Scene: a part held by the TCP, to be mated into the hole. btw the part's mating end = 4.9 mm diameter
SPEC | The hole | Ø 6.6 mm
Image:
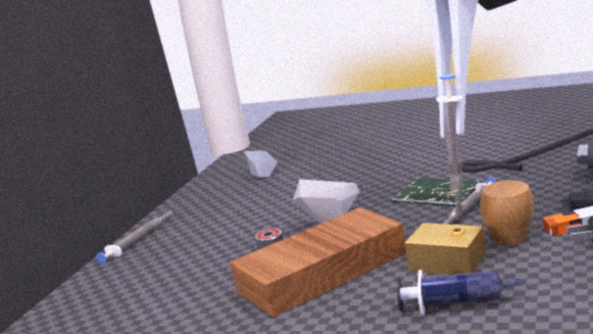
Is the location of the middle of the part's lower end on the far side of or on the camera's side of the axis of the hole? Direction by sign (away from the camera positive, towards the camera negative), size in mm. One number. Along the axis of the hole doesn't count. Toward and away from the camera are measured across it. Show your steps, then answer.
Bottom at (459, 214), hole at (457, 230)
Gap along the axis ≈ 12.9 mm
Pushed straight in, it lands at (461, 230)
Its miss has a component of 1.0 px towards the camera
Scale that way ≈ 0.56 px/mm
Offset = 1.0 / 0.56 = 1.8 mm
So: -1.8
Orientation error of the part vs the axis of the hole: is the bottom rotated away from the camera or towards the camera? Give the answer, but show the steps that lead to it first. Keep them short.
If it were straight, the part would be seen about 67° from end-on
It's seen about 69° from end-on
Its back end leans 69 - 67 = 2° away from the camera, so its bottom points towards the camera
So: Towards
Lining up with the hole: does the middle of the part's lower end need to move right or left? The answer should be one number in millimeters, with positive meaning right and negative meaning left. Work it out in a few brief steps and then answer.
Bottom at (459, 214), hole at (457, 230)
Gap along the axis ≈ 12.9 mm
Pushed straight in, it lands at (461, 230)
Its miss has a component of 3.9 px right
Scale that way ≈ 1.34 px/mm
Offset = 3.9 / 1.34 = 2.9 mm
So: -2.9
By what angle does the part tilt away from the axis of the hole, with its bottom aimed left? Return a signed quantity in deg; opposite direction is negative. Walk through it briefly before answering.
Bottom at (459, 214)
50 mm back along its center line: (453, 149)
If it were straight, that would be at (452, 150)
The difference has a component of 1.7 px right
At about 1.41 px/mm, that's 1.7 / 1.41 = 1.2 mm
Its back end leans asin(1.2 / 50) = 1° that way, so its bottom points left
So: 1
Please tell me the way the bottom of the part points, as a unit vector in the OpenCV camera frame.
[0.12, 0.91, 0.39]
